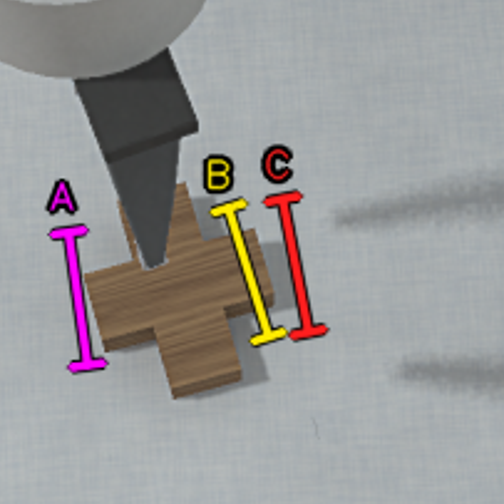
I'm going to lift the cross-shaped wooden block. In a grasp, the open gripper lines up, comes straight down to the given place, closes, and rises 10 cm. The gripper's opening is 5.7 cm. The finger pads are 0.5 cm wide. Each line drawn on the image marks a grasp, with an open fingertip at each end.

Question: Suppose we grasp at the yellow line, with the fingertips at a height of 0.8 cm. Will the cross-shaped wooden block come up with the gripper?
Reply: Yes.
